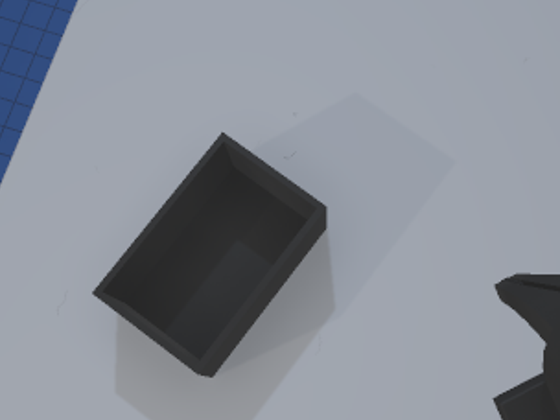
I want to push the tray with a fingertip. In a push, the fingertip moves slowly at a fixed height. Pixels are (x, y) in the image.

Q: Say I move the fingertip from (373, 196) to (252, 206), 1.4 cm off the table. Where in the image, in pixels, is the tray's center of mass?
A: (218, 260)

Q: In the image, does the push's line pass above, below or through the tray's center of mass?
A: Above it

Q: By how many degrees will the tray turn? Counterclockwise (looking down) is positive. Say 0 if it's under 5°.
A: 13
